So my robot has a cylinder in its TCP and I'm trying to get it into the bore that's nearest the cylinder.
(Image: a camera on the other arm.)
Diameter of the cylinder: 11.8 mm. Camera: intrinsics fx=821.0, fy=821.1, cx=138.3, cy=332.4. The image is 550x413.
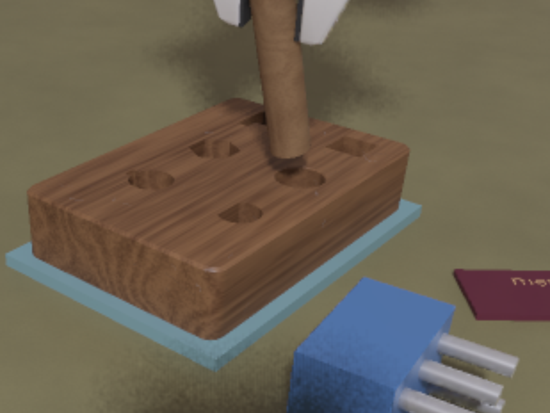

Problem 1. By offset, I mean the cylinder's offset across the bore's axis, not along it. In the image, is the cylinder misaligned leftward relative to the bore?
Yes

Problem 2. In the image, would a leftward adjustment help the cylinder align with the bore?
No

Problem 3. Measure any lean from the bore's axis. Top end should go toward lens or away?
away

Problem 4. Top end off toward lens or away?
toward

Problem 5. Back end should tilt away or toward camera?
away

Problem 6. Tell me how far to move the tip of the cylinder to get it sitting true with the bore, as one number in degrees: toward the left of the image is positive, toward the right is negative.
11°

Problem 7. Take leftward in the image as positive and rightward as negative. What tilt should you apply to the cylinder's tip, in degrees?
11°

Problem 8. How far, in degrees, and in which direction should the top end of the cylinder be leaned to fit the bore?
11° to the right
